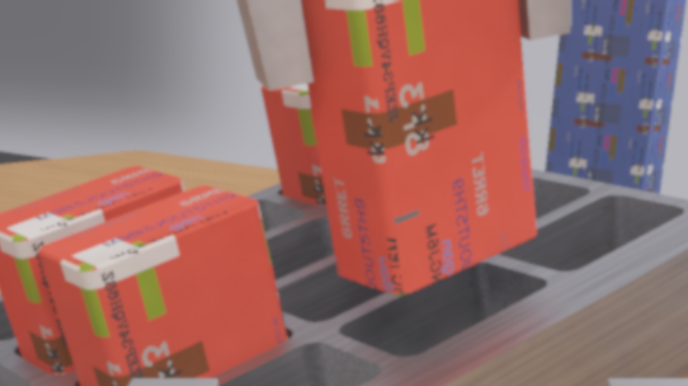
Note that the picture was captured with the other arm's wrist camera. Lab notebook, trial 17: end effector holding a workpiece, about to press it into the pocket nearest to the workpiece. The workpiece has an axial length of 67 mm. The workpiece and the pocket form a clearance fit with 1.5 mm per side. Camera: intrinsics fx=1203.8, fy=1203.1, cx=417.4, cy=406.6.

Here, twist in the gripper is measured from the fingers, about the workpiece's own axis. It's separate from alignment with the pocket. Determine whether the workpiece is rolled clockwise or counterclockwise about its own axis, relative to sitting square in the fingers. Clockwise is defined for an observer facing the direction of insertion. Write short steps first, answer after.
Across its leading end, its midline runs from (367, 285) to (504, 226)
Square in the fingers, that would run from (350, 275) to (524, 235)
So it's rolled about 23° counterclockwise
Final answer: Counterclockwise
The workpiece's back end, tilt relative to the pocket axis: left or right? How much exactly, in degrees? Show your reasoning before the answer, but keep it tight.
Leading end at (438, 255)
50 mm back along its center line: (413, 43)
If it were straight, that would be at (408, 45)
The difference has a component of 5.6 px right
At about 4.53 px/mm, that's 5.6 / 4.53 = 1.2 mm
Its back end leans asin(1.2 / 50) = 1° that way, so its leading end points left
Final answer: 1° right
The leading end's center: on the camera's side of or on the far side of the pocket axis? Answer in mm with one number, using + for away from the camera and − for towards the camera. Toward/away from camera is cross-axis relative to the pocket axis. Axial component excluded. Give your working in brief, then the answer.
Leading end at (438, 255), pocket at (444, 306)
Gap along the axis ≈ 11.6 mm
Pushed straight in, it lands at (445, 298)
Its miss has a component of 7.0 px away from the camera
Scale that way ≈ 1.68 px/mm
Offset = 7.0 / 1.68 = 4.2 mm
Final answer: 4.2
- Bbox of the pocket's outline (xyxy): [330, 259, 555, 360]
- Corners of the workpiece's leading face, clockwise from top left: (336, 275), (471, 218), (538, 235), (401, 297)
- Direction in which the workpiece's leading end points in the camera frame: [0.12, 0.88, 0.47]
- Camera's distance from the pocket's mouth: 29.3 cm
